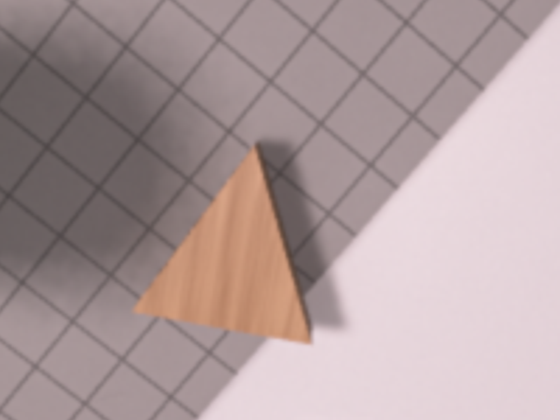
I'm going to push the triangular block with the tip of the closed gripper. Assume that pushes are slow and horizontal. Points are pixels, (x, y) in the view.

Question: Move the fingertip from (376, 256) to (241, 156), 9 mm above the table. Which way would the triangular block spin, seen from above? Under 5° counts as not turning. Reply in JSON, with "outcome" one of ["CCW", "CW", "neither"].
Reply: {"outcome": "CCW"}

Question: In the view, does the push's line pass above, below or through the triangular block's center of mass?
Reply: Above it

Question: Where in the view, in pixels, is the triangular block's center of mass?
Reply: (235, 262)

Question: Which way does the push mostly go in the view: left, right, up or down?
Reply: left
